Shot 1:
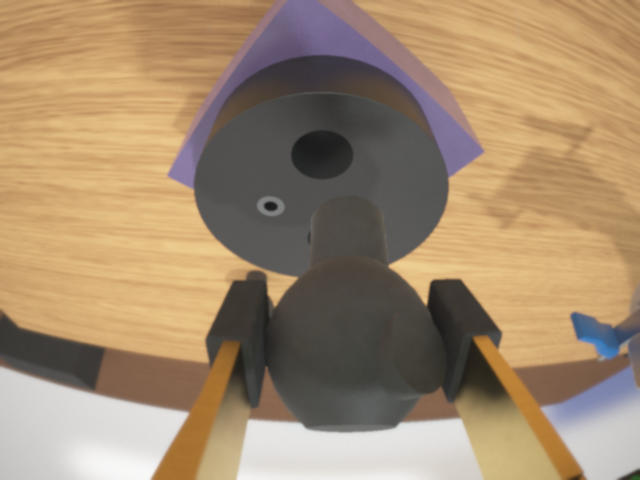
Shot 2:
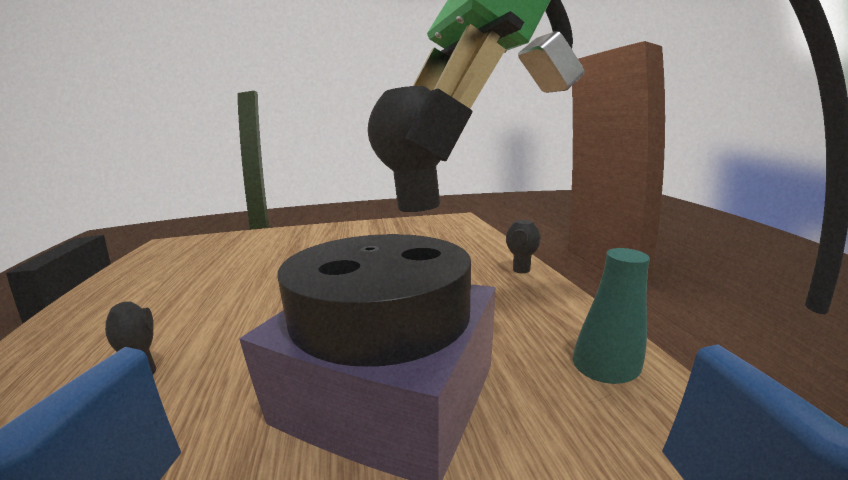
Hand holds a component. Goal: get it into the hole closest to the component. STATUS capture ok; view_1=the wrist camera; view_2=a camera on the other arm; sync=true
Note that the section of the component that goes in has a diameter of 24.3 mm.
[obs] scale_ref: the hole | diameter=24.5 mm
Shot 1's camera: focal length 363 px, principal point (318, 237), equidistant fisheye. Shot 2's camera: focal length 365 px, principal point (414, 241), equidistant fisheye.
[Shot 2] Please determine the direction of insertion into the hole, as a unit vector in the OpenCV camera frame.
[0.04, 0.96, 0.28]
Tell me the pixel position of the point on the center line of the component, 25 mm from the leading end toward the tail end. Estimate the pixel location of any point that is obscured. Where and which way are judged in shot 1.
(349, 284)
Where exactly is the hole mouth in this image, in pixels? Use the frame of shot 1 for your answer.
(322, 156)
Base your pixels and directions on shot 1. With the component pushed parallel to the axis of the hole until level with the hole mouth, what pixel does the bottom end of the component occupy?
(343, 161)
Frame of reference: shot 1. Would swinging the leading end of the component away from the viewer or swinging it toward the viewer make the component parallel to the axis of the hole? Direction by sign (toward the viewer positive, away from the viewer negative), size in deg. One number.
-4
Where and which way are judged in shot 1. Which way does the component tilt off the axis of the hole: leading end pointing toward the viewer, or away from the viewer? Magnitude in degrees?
4 degrees toward
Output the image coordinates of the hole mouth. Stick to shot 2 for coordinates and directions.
(421, 253)
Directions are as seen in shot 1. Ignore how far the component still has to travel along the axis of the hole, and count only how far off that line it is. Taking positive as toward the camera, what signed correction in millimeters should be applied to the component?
+3.1 mm
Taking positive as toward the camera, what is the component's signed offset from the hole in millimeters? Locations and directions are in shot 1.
-3.1 mm
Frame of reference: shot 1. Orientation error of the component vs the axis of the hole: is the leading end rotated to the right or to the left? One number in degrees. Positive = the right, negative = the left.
+1
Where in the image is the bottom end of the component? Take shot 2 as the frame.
(419, 207)
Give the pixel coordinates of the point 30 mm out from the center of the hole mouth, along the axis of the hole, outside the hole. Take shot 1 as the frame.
(322, 211)
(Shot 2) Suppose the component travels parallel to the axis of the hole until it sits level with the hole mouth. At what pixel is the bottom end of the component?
(421, 258)
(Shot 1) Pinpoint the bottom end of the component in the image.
(347, 218)
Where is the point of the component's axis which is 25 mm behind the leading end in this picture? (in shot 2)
(414, 163)
